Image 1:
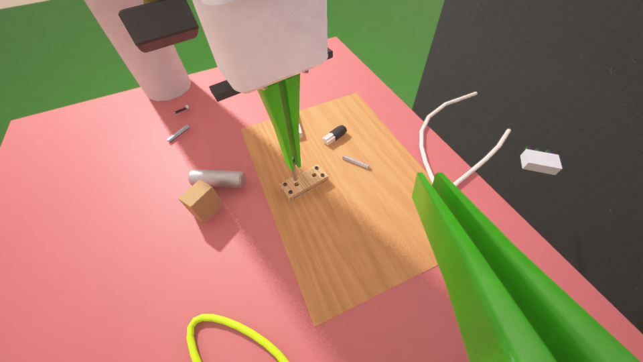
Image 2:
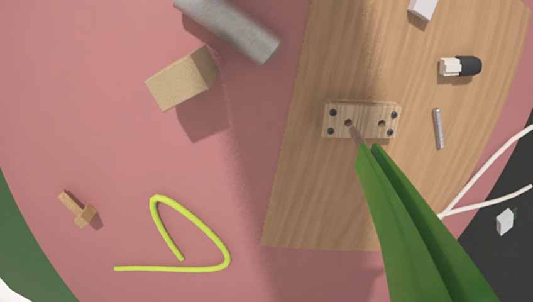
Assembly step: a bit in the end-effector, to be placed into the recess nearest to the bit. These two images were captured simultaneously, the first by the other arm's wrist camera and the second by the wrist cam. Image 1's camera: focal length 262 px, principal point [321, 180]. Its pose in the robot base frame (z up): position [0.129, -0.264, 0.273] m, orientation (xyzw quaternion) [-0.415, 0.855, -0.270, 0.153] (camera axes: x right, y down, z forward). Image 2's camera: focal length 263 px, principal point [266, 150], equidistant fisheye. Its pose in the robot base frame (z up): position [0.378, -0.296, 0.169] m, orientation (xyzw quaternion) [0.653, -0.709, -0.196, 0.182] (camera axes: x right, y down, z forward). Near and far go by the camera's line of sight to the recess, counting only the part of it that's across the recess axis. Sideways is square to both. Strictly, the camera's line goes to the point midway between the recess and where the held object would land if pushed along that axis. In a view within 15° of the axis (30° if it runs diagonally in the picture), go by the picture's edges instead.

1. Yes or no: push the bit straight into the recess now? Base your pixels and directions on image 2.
Yes. It's lined up and straight, so slide it straight in.
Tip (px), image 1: [295, 179]
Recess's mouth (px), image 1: [296, 184]
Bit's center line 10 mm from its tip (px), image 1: [294, 174]
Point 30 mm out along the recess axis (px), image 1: [293, 168]
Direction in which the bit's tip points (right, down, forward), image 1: [0.04, 0.59, 0.81]
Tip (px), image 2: [352, 129]
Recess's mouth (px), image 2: [348, 122]
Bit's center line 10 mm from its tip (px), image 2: [357, 136]
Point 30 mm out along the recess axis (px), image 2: [362, 144]
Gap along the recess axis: 10 mm
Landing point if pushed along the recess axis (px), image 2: [348, 122]
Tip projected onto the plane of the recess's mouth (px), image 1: [296, 184]
